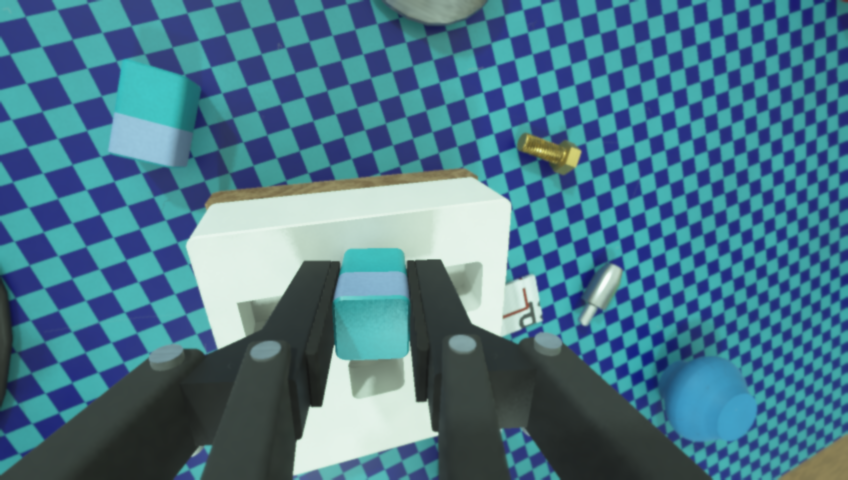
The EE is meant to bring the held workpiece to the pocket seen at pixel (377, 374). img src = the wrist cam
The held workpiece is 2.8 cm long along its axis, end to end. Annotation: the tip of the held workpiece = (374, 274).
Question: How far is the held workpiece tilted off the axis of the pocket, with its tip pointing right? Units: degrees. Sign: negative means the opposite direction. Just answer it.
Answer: 10

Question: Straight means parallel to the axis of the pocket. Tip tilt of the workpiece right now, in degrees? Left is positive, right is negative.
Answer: -10°

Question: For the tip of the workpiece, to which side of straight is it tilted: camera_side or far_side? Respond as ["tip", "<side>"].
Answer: ["tip", "far_side"]

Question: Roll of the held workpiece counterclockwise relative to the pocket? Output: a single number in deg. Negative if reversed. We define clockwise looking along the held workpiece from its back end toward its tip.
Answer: -3

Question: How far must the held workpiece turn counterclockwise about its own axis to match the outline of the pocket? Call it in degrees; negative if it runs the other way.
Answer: 3

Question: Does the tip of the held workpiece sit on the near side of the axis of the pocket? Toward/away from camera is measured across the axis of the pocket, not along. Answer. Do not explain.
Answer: yes

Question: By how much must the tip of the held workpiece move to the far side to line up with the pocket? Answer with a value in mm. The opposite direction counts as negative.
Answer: 39.4

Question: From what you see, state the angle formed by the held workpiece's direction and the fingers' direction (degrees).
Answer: 0°

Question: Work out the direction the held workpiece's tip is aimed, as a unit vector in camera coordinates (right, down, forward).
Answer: [-0.10, -0.37, 0.92]

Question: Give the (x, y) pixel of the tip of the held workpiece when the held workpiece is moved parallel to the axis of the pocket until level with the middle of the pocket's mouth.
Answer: (373, 271)

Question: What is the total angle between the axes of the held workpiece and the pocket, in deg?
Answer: 11°
